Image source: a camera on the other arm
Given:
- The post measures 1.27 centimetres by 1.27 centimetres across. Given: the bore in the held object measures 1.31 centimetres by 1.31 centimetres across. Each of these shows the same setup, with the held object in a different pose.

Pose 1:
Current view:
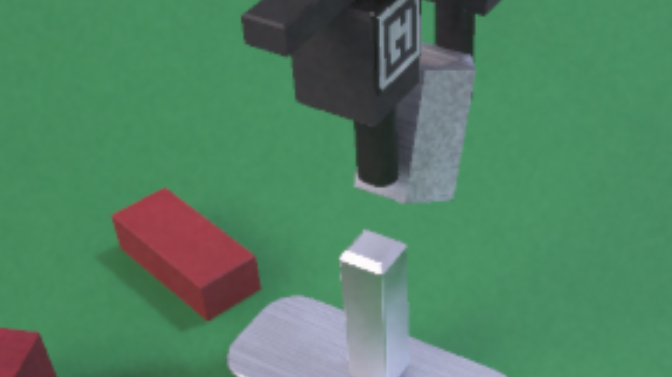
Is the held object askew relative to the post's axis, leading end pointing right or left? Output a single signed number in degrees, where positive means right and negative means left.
-10
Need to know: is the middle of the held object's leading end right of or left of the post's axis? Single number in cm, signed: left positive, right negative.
-0.8
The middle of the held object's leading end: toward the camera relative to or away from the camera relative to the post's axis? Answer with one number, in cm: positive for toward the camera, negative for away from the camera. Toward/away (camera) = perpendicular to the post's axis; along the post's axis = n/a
-0.2
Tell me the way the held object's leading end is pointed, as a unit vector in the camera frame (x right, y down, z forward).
[-0.16, 0.85, 0.50]

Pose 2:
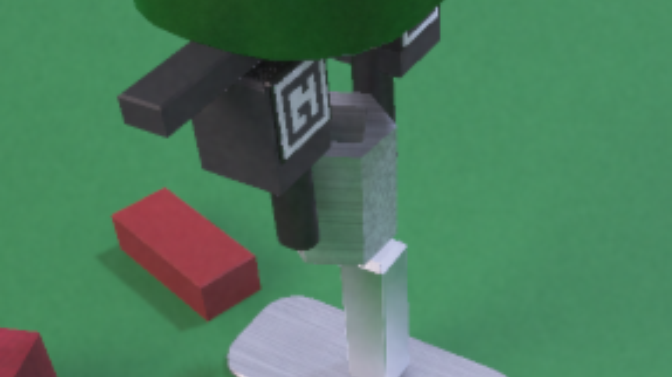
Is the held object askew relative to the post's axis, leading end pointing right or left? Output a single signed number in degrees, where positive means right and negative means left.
-2
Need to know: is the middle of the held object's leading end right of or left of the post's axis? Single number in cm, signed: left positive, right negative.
0.8
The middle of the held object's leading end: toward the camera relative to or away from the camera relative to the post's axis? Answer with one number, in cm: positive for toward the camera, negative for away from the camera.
0.8
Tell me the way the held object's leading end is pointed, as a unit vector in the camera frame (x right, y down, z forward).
[-0.04, 0.65, 0.75]

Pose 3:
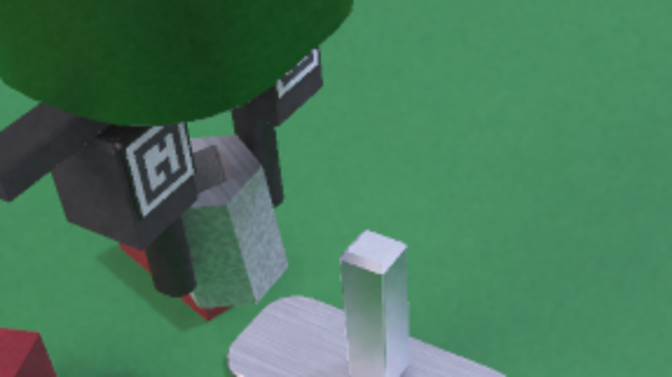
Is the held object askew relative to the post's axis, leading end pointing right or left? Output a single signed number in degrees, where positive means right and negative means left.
5
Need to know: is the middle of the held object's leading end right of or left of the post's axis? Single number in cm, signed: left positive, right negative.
3.4
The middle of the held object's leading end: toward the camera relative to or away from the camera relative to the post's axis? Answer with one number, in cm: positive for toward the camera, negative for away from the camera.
0.8
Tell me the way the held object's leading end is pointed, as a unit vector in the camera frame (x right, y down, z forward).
[0.07, 0.63, 0.78]

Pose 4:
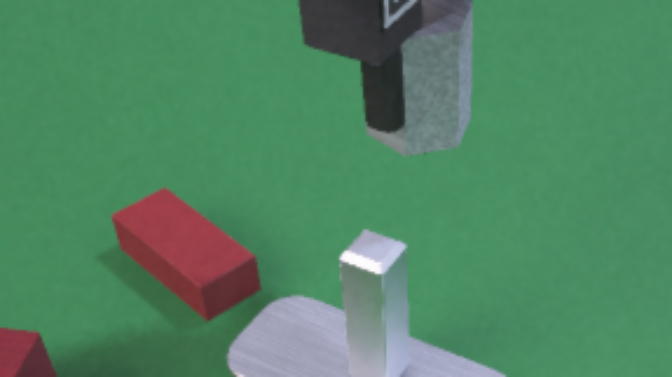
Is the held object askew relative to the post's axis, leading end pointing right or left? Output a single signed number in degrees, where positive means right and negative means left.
1
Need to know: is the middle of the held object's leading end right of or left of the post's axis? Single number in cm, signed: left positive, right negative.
-1.2
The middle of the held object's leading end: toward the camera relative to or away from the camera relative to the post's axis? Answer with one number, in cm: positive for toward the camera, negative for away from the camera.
-2.0
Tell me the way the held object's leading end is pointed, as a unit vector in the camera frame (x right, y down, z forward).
[0.00, 0.68, 0.73]

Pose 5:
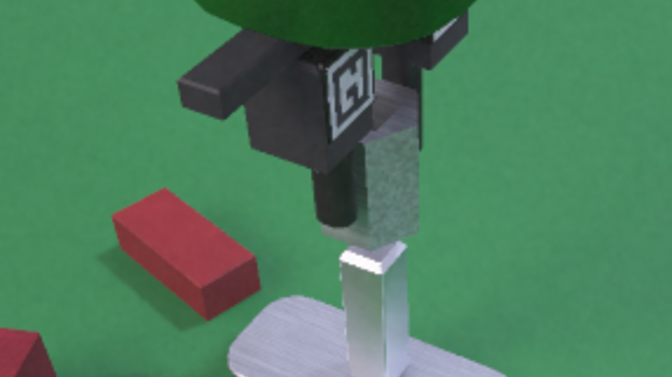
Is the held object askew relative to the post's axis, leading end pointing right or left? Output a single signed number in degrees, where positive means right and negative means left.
0
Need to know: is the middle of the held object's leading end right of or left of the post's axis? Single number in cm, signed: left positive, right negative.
0.0
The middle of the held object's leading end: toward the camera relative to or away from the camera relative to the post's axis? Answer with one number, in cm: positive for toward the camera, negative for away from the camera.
0.0
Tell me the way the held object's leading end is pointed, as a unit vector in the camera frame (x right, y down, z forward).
[-0.01, 0.67, 0.75]

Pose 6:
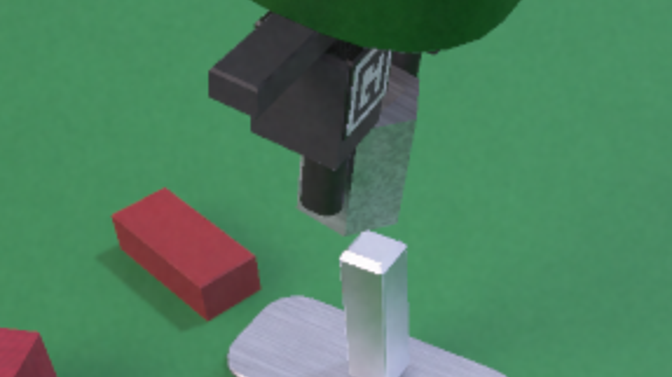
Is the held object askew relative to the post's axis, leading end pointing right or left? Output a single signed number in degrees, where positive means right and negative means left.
-9
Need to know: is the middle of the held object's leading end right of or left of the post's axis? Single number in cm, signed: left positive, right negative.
0.5
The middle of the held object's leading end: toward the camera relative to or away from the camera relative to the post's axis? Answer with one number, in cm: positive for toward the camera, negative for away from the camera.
0.4
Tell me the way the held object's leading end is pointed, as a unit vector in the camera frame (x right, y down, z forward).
[-0.17, 0.60, 0.78]

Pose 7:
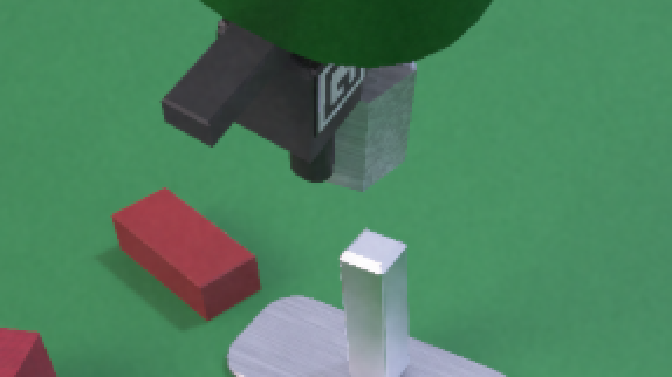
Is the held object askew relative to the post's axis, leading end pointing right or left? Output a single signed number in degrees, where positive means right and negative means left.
-4
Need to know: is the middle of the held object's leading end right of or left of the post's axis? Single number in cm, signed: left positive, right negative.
0.4
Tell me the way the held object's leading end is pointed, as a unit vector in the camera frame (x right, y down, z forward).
[-0.12, 0.42, 0.90]

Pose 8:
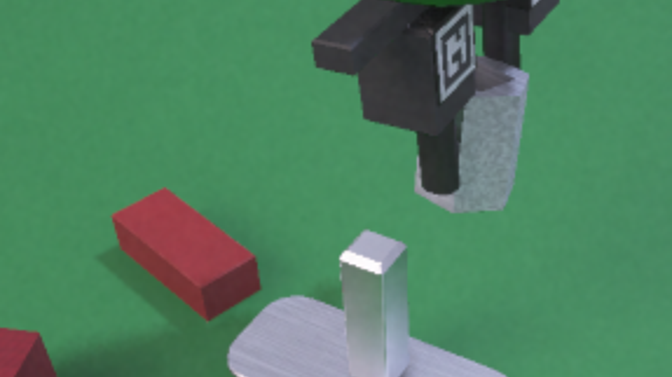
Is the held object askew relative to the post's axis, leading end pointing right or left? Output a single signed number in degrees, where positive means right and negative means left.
-5
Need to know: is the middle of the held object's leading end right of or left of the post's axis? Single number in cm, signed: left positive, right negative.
-2.3
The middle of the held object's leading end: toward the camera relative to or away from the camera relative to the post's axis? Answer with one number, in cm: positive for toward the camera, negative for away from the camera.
-1.6
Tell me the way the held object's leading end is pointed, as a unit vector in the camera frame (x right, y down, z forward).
[-0.09, 0.77, 0.63]
